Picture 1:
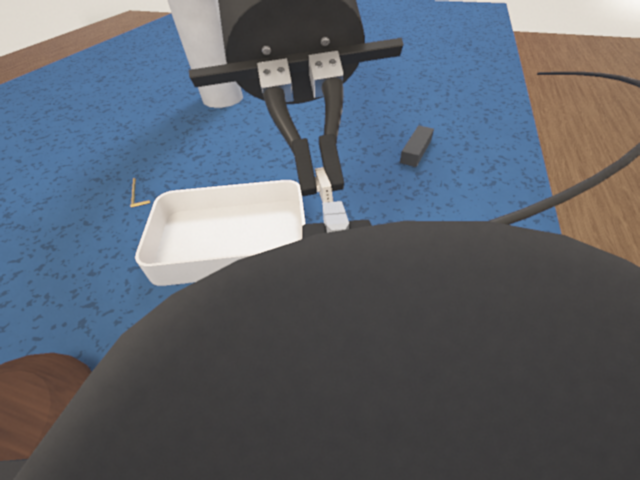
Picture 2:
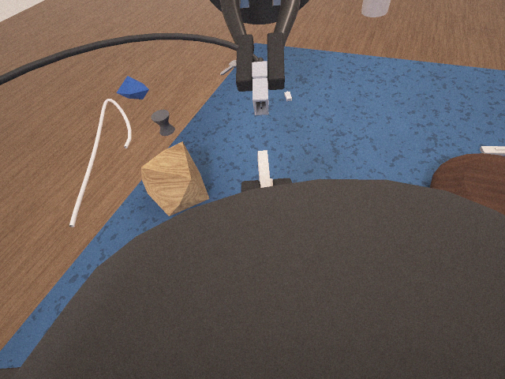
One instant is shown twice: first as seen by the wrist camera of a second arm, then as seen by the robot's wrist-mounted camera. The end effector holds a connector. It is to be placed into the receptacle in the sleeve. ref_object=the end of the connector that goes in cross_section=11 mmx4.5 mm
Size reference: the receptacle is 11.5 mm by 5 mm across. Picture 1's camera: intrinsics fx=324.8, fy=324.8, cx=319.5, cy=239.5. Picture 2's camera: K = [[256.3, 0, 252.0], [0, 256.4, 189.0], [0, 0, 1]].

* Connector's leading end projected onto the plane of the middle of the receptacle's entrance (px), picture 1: (332, 217)
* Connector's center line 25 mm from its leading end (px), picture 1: (321, 180)
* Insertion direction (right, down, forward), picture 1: [0.06, 0.44, -0.89]
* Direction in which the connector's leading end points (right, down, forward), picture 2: [-0.07, -0.95, 0.31]
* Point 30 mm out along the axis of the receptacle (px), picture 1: (327, 194)
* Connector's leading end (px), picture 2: (262, 155)
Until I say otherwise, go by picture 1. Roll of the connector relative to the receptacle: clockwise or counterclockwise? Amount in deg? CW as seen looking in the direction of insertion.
Clockwise, 4 degrees
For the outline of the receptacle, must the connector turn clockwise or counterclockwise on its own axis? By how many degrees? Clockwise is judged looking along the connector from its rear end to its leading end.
Counterclockwise, 4 degrees
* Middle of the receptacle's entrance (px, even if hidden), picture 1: (332, 217)
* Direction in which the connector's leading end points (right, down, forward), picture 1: [0.12, 0.47, -0.87]
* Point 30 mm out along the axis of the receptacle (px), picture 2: (262, 162)
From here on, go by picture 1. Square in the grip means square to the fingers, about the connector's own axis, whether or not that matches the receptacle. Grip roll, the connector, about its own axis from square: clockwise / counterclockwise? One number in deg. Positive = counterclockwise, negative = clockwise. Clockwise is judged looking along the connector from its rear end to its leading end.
0
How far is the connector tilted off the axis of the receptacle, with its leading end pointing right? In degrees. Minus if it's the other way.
3
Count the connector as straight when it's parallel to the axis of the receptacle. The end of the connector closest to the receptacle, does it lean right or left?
It leans right.
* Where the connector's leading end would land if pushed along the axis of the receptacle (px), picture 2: (261, 107)
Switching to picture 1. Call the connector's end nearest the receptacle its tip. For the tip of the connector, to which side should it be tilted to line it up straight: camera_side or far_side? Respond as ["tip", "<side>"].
["tip", "camera_side"]
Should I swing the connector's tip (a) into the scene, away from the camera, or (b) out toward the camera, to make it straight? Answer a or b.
b
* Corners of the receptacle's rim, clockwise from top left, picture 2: (255, 101), (265, 101), (266, 113), (257, 114)
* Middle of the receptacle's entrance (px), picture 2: (261, 108)
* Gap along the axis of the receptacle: 26.5 mm
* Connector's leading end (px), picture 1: (327, 196)
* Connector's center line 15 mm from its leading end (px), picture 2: (264, 184)
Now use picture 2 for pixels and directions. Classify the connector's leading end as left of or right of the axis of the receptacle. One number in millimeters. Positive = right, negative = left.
0.0
